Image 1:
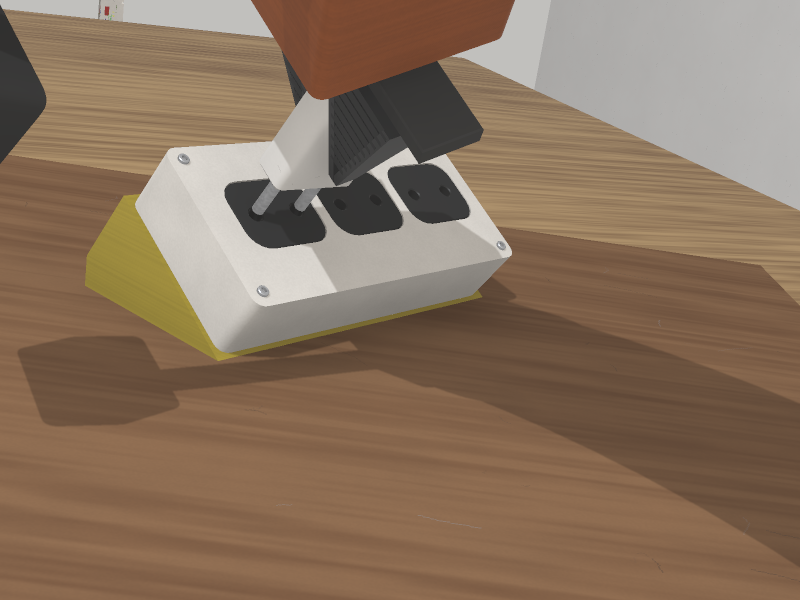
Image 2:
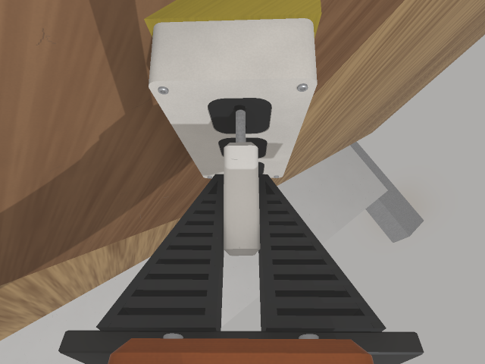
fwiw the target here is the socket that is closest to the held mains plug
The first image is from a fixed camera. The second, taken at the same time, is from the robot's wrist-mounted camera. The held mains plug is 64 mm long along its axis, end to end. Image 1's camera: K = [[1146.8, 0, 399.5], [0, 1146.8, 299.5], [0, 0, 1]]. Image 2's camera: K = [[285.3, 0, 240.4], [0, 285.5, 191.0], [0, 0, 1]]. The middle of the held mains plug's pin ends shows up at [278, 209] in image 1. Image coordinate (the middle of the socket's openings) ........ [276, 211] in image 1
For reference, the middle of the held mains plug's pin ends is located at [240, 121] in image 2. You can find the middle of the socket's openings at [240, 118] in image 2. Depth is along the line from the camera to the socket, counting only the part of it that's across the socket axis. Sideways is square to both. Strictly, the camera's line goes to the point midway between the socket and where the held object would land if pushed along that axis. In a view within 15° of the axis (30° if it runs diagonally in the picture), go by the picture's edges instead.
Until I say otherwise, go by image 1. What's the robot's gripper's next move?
Turn the held mains plug 2° counterclockwise, as seen from its tail end. Then slide it straight in.
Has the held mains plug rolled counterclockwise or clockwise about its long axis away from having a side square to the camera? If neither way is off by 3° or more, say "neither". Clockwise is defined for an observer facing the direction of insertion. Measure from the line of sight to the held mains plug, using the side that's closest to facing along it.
Clockwise
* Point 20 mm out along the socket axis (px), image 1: [304, 174]
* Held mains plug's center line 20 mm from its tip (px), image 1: [306, 171]
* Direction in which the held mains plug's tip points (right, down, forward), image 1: [-0.53, 0.59, 0.61]
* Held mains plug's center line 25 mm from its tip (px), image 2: [241, 170]
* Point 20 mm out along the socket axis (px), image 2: [240, 157]
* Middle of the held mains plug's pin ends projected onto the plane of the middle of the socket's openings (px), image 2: [240, 118]
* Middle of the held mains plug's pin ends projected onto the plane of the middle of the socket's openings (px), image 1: [276, 211]
